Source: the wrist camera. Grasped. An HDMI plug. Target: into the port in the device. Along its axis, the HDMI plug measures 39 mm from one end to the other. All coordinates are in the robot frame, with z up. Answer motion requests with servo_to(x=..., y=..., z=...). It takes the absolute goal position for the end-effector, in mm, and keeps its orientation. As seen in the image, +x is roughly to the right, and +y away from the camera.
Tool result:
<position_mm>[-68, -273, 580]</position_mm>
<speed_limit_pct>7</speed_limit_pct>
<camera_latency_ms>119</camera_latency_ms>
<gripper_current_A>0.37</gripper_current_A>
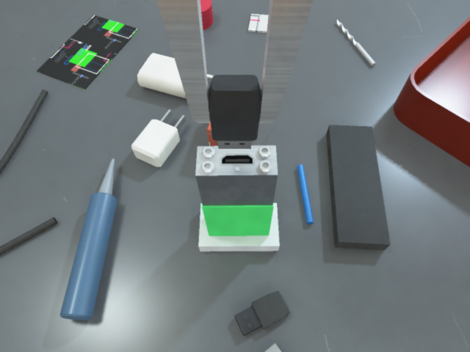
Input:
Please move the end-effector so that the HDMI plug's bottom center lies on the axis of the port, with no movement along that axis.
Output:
servo_to(x=-67, y=-272, z=580)
